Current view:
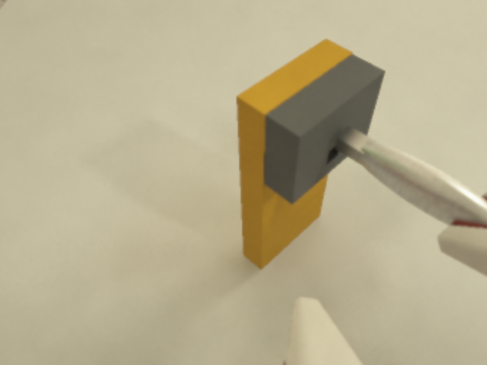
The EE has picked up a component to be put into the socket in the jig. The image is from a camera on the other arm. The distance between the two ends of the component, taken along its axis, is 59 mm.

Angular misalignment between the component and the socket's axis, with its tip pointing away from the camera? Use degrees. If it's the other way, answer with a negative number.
0
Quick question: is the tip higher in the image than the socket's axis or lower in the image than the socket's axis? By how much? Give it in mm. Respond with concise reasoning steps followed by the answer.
Tip at (341, 137), socket at (333, 153)
Gap along the axis ≈ 1.6 mm
Pushed straight in, it lands at (336, 134)
Its miss has a component of 17.8 px up in the image
Scale that way ≈ 3.66 px/mm
Offset = 17.8 / 3.66 = 4.9 mm
Answer: higher, 4.9 mm
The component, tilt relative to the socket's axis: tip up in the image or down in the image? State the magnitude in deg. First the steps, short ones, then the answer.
Tip at (341, 137)
30 mm back along its center line: (439, 196)
If it were straight, that would be at (439, 197)
The difference has a component of 1.4 px up in the image
At about 4.22 px/mm, that's 1.4 / 4.22 = 0.3 mm
Its tail end leans asin(0.3 / 30) = 1° that way, so its tip points down in the image
Answer: down, 1°
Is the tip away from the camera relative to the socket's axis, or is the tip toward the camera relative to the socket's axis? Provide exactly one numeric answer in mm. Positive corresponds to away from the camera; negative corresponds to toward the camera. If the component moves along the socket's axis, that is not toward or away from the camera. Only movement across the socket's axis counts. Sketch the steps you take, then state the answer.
Tip at (341, 137), socket at (333, 153)
Gap along the axis ≈ 1.6 mm
Pushed straight in, it lands at (336, 134)
Its miss has a component of 7.4 px toward the camera
Scale that way ≈ 1.28 px/mm
Offset = 7.4 / 1.28 = 5.8 mm
Answer: -5.8
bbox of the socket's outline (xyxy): [326, 141, 340, 164]
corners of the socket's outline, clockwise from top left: (328, 151), (340, 141), (338, 155), (326, 164)
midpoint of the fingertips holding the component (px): (466, 216)
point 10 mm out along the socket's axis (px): (361, 171)
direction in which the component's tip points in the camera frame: [-0.73, -0.55, 0.39]
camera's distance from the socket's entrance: 12.8 cm
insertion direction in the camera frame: [-0.73, -0.56, 0.38]
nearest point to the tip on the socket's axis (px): (338, 156)
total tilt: 1°
